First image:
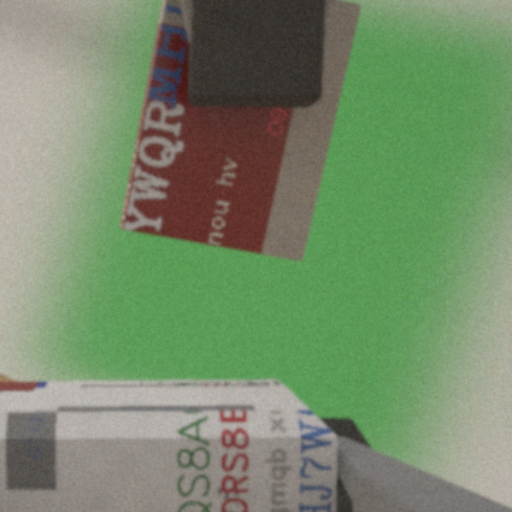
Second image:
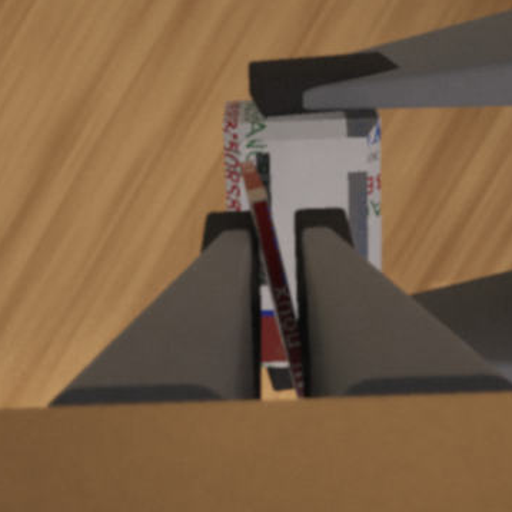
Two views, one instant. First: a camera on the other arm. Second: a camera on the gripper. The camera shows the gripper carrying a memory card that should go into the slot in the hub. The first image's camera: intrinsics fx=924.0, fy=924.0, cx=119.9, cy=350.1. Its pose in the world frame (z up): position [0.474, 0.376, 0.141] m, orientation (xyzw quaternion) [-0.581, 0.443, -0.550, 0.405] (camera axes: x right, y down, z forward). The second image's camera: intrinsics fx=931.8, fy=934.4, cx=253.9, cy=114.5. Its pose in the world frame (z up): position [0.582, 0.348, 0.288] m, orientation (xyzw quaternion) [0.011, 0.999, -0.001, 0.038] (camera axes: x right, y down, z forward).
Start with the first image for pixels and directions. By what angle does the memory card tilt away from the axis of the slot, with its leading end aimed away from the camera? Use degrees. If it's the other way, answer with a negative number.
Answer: 3
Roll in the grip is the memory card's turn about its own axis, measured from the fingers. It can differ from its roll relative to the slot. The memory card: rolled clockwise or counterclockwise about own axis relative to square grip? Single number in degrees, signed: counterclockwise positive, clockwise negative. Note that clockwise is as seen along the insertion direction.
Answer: 11
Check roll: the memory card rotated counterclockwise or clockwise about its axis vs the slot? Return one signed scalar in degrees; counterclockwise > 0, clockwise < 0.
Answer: 11
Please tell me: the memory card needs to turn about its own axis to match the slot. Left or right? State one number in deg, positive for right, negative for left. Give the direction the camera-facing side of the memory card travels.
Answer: -11
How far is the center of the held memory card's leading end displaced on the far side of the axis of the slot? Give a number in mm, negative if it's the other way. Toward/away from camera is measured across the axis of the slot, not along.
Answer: 0.5
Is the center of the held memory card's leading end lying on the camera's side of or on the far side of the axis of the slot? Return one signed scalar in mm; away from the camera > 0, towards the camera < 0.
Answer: 0.5
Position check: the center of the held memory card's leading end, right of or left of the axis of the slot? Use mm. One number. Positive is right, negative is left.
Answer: 4.8
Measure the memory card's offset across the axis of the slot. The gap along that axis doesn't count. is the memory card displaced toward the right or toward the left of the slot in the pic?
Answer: toward the right
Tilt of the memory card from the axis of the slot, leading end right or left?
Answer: Left
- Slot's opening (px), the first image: (174, 385)
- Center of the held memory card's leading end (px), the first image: (212, 245)
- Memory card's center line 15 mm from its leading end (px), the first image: (237, 126)
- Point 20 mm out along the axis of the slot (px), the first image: (174, 229)
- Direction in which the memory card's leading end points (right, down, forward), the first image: [-0.19, 0.96, 0.20]
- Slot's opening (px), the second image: (265, 220)
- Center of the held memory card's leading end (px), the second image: (263, 238)
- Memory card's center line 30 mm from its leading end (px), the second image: (281, 295)
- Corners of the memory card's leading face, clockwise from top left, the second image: (238, 162), (252, 159), (288, 313), (275, 316)
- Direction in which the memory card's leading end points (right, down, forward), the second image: [-0.06, -0.09, 0.99]
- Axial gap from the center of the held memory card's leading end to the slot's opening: 18.0 mm
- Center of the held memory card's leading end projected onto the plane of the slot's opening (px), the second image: (263, 194)
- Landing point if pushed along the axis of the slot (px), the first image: (211, 384)
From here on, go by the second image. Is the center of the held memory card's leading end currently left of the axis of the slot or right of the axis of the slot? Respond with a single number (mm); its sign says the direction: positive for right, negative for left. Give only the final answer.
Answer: -0.3
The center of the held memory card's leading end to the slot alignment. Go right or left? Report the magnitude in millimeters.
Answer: Right, 0.3 mm
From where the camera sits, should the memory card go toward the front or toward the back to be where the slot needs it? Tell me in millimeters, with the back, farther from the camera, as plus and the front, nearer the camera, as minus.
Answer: +4.8 mm
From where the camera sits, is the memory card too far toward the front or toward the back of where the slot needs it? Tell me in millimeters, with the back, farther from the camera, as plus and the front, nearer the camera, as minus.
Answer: -4.8 mm
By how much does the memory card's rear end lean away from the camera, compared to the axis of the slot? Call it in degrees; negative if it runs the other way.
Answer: -11
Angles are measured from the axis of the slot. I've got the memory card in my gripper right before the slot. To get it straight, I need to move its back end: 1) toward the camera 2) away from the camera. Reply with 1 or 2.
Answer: 2
